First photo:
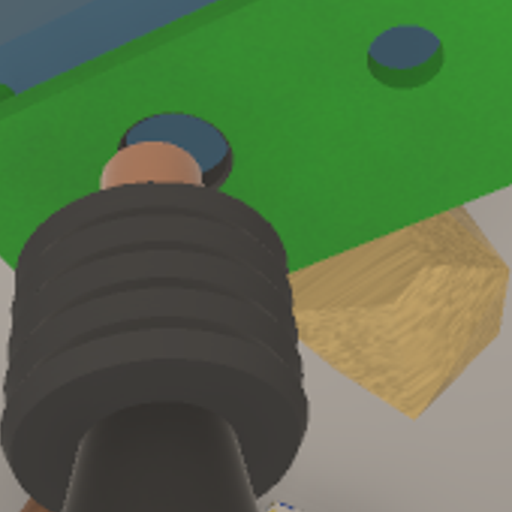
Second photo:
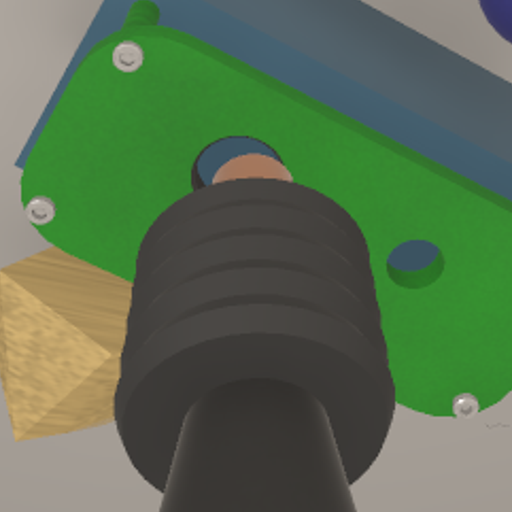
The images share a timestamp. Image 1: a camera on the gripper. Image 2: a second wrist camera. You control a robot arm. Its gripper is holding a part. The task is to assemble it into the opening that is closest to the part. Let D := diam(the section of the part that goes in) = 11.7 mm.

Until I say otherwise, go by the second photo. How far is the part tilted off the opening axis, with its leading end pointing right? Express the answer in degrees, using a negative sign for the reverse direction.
-2
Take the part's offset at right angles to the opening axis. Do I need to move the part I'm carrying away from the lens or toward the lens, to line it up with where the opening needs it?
I need to move it away from the lens.
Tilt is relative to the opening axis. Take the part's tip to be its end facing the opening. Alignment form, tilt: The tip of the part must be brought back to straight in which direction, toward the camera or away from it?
The tip must be brought back 6° away from the camera.
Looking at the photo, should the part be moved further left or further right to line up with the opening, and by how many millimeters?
Further left, 2 mm
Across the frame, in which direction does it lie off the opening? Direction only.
right
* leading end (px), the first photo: [151, 177]
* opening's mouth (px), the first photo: [175, 158]
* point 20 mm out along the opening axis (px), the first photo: [162, 272]
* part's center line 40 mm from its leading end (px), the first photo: [158, 469]
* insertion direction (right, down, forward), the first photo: [-0.05, -0.59, 0.80]
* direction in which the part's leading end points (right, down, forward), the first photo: [-0.15, -0.62, 0.77]
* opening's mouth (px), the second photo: [238, 177]
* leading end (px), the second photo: [252, 186]
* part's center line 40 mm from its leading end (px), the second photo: [256, 448]
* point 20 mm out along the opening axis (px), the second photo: [233, 262]
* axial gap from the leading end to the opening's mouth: 8 mm
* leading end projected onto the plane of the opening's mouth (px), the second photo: [253, 156]
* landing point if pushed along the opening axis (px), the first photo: [157, 134]
